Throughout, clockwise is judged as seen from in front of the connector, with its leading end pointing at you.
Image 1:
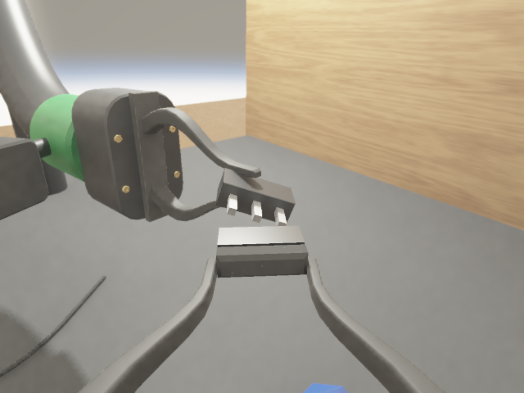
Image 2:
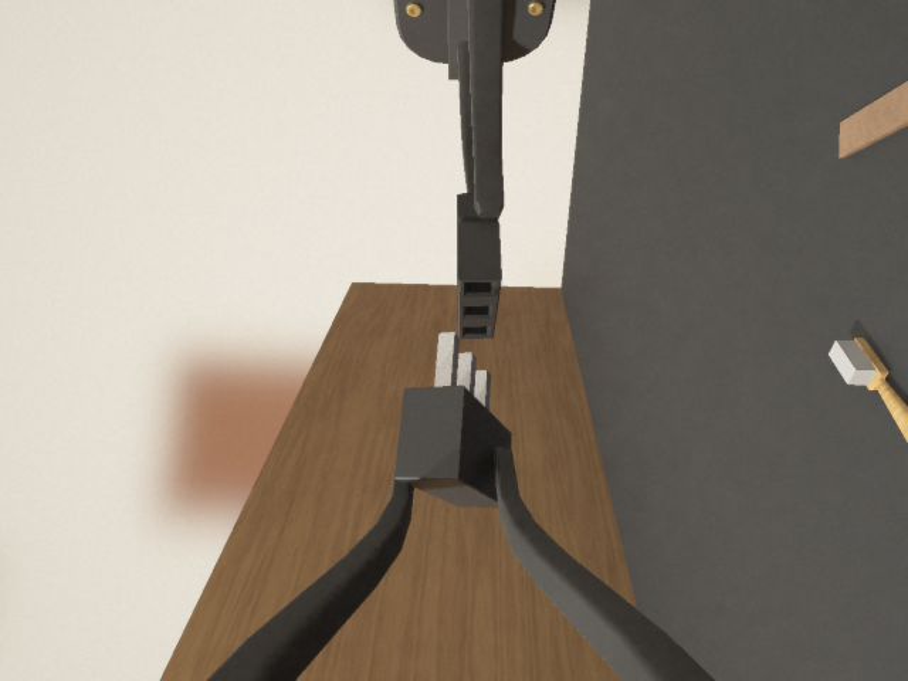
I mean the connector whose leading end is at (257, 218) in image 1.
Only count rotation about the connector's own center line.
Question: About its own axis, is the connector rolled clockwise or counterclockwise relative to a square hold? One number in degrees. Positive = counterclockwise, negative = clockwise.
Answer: -19

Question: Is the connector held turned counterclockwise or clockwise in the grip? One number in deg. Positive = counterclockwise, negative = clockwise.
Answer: -19

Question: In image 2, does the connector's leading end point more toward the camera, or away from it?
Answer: Away
